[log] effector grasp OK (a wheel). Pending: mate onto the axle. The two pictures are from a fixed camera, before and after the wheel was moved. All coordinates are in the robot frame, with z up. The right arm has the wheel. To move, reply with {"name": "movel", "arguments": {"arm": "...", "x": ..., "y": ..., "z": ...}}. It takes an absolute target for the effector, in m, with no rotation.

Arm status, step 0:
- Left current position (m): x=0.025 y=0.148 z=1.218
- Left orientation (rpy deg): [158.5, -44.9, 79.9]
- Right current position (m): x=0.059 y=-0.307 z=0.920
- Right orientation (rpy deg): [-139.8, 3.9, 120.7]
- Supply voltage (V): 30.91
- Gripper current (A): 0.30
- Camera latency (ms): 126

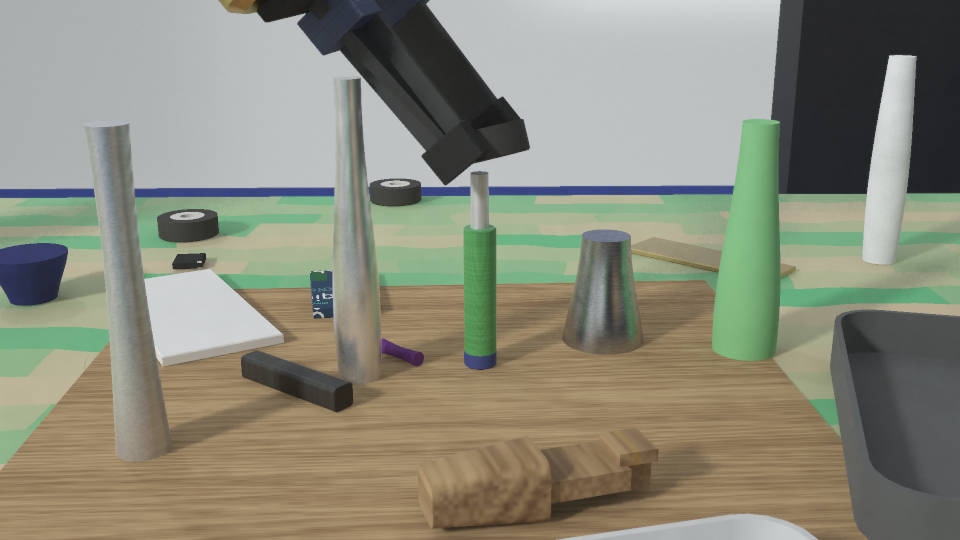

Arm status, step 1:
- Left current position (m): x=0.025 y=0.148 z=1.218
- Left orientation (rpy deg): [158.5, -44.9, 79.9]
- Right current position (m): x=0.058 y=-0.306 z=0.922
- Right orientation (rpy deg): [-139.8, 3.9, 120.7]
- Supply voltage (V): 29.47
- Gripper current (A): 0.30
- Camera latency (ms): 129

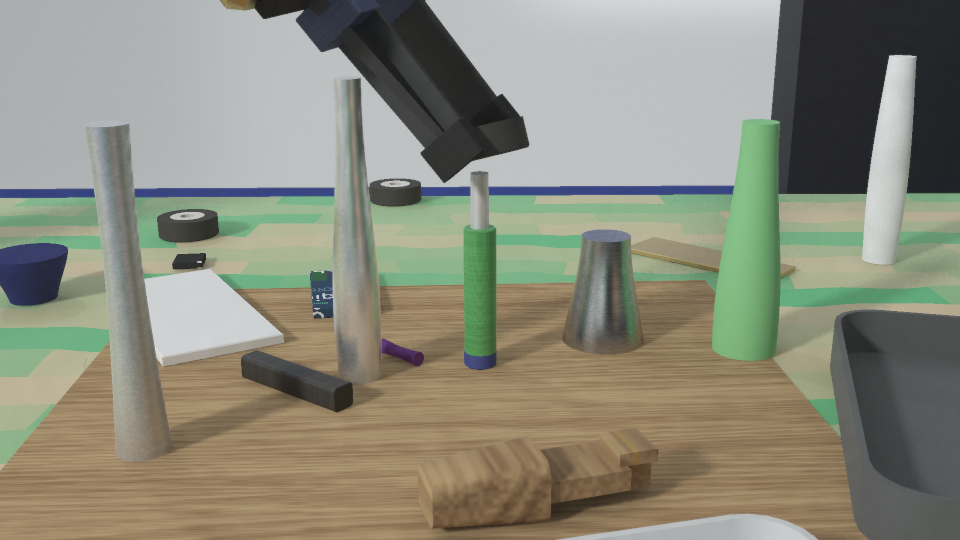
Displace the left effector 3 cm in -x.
{"name": "movel", "arguments": {"arm": "left", "x": -0.005, "y": 0.148, "z": 1.218}}

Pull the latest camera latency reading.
129 ms
